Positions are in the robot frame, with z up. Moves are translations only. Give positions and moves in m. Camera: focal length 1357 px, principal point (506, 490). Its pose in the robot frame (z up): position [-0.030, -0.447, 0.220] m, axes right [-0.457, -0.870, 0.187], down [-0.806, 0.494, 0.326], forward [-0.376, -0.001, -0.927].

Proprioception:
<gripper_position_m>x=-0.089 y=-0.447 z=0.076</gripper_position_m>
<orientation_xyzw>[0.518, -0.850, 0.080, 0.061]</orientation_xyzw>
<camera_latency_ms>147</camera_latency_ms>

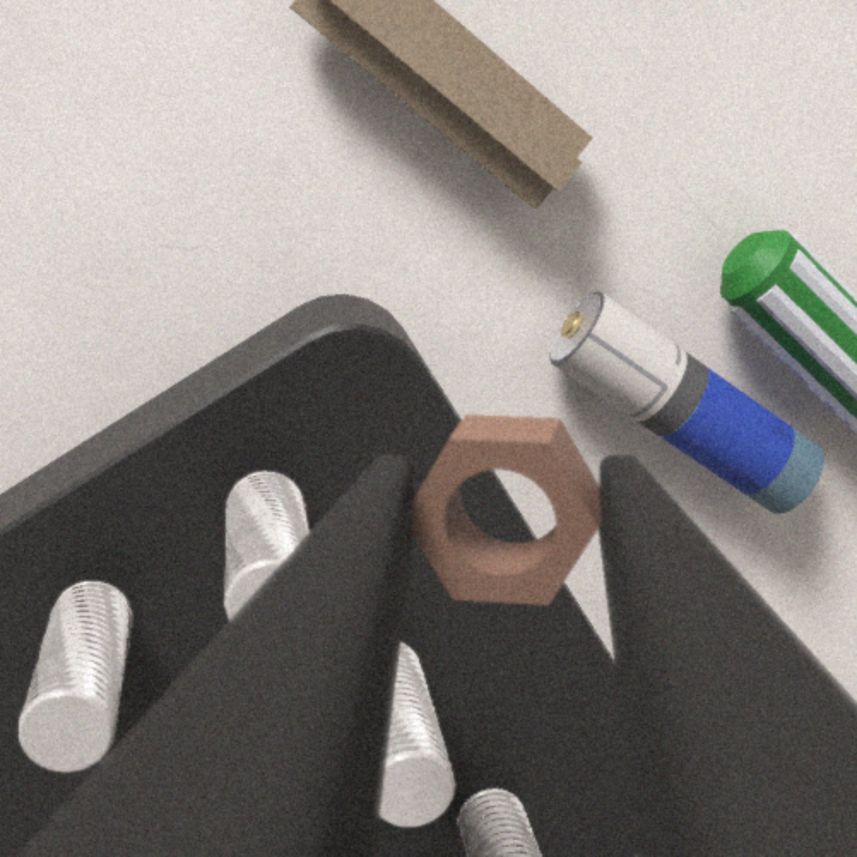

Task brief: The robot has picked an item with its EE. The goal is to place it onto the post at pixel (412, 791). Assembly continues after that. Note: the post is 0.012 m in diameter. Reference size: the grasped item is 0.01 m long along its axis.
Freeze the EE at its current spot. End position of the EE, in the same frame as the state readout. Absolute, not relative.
x=-0.089 y=-0.447 z=0.076
